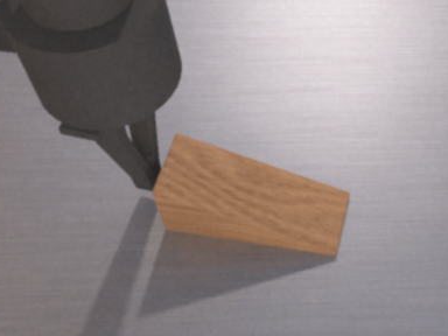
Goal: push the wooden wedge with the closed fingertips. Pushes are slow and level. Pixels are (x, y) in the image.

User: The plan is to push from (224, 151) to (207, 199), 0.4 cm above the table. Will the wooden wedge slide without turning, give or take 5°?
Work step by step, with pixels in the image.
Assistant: In the image, it goes mostly down.
The center of mass is at (231, 196). Projected to the push's height, it's at (233, 204).
The push's line passes left of the center of mass.
Pushing down, left of the center of mass, turns it counterclockwise.
Answer: No
